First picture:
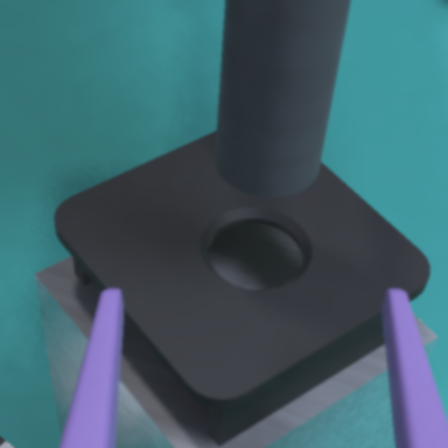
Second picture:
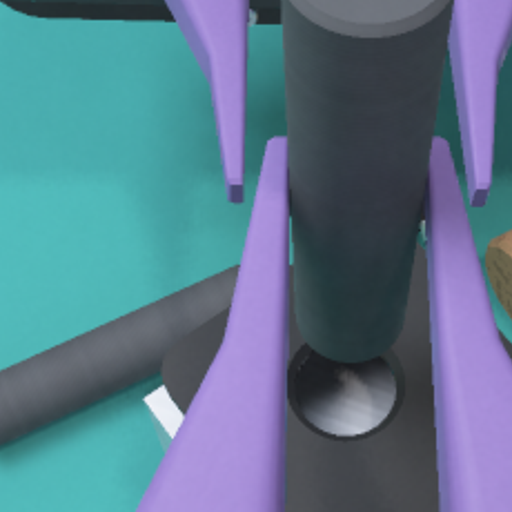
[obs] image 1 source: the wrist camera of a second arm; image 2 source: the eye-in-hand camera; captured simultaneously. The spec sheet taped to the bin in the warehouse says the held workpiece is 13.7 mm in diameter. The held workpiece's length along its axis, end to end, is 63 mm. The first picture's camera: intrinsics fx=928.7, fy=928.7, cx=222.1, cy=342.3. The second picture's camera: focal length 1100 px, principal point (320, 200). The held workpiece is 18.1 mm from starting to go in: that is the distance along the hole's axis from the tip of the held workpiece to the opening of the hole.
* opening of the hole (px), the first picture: (256, 247)
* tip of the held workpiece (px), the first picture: (266, 164)
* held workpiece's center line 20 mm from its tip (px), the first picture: (283, 31)
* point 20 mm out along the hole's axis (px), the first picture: (269, 143)
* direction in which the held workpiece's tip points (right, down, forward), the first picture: [-0.06, 0.60, 0.80]
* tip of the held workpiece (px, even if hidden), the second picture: (350, 314)
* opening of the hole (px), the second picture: (345, 383)
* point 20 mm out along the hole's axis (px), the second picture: (348, 322)
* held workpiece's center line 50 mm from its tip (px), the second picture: (363, 66)
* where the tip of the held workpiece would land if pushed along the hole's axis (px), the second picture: (347, 369)
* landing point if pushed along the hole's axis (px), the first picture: (254, 257)
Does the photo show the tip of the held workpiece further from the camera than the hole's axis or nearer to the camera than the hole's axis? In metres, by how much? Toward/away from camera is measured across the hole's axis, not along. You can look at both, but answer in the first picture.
nearer, 0.0020 m
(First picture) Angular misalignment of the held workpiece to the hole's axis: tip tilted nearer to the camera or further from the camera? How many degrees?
0°
